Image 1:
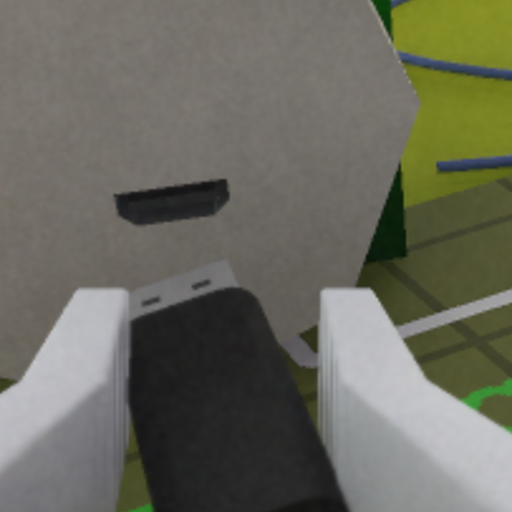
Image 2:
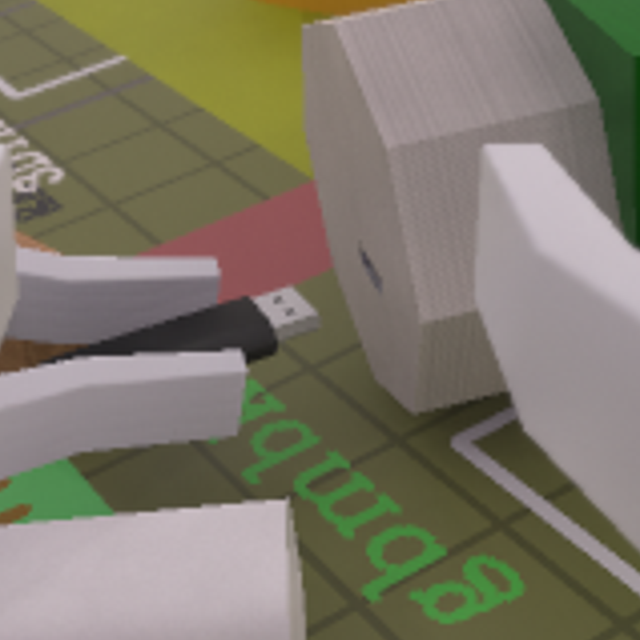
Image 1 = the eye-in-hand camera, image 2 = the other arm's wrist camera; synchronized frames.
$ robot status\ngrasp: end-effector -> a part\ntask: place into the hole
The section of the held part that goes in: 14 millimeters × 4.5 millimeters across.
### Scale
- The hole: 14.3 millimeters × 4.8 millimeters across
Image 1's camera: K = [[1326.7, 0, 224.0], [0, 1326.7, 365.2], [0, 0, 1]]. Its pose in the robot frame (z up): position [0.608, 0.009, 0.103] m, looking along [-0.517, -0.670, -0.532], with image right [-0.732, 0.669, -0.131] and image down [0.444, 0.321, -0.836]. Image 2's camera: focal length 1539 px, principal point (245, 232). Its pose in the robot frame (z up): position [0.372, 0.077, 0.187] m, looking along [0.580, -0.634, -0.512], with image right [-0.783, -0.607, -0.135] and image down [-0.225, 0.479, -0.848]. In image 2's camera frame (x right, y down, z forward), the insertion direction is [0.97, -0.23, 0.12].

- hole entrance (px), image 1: (173, 203)
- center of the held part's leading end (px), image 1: (176, 292)
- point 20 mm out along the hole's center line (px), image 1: (176, 279)
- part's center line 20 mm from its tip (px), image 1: (204, 377)
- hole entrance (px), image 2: (370, 270)
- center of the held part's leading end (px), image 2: (306, 309)
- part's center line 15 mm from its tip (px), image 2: (231, 333)
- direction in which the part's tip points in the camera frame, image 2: [0.93, -0.29, 0.24]
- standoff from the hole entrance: 12.8 mm
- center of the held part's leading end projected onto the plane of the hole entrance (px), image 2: (372, 294)
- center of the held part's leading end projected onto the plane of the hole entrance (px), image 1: (174, 244)

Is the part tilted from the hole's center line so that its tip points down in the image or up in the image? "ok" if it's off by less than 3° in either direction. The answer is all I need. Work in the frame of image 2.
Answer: up

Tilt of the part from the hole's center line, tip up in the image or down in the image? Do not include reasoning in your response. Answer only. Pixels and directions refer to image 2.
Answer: up

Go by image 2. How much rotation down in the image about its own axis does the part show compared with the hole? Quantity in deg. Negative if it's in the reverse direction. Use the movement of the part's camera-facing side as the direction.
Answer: -8

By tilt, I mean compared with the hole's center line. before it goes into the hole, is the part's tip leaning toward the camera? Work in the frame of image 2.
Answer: no

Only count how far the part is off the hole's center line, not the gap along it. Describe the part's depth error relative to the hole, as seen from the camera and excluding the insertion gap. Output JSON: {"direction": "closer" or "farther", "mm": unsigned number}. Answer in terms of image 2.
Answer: {"direction": "farther", "mm": 3.8}

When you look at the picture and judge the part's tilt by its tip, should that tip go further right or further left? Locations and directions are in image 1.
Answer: The tip should go further right.
